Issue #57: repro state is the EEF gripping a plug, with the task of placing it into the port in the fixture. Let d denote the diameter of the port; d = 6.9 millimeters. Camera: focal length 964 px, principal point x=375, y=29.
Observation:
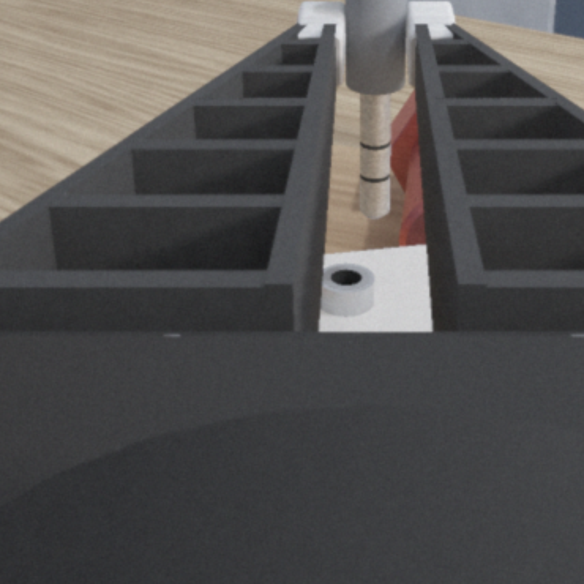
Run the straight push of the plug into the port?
Not yet. Tilt the plug's rear end 4° away from the camera, pivoting on its tip. Move the plug 5.7 mm left and 1.2 mm towards the camera. Then guide it straight in.
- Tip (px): x=374, y=213
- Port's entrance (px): x=346, y=277
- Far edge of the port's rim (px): x=346, y=269
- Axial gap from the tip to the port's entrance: 14.8 mm
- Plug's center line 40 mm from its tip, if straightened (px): x=380, y=31
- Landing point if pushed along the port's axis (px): x=372, y=275
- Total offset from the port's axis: 5.8 mm
